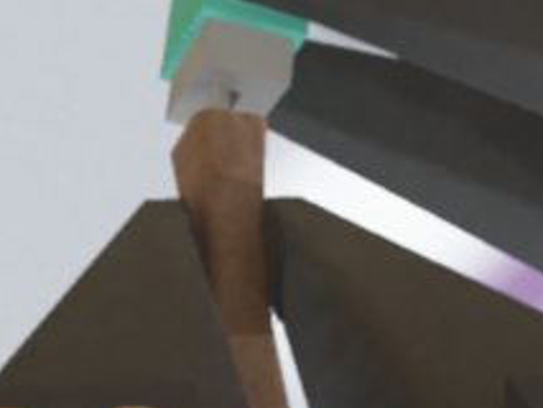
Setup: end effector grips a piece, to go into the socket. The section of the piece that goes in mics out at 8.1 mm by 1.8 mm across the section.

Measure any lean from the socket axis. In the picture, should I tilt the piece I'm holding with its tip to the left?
No

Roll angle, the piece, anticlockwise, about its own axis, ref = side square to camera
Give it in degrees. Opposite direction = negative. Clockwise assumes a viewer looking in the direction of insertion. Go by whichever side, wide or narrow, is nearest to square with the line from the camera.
-21

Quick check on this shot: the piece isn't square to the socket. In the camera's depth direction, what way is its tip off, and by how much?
Away from the camera, 4°

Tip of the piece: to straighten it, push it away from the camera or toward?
Toward

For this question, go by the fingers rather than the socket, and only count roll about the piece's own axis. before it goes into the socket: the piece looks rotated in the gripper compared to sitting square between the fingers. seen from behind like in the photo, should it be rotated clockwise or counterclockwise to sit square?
counterclockwise

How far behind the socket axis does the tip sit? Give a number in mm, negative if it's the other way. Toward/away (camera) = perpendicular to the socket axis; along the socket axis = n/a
-3

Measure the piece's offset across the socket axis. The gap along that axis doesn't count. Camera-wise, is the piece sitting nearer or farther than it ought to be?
nearer

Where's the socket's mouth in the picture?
(224, 103)

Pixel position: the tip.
(214, 98)

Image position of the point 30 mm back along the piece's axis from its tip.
(227, 283)

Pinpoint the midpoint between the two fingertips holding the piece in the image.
(222, 234)

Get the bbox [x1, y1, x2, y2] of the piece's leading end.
[201, 84, 228, 112]

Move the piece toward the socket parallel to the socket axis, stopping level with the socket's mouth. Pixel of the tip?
(215, 91)

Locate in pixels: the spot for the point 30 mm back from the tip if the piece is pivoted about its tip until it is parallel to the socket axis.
(191, 286)
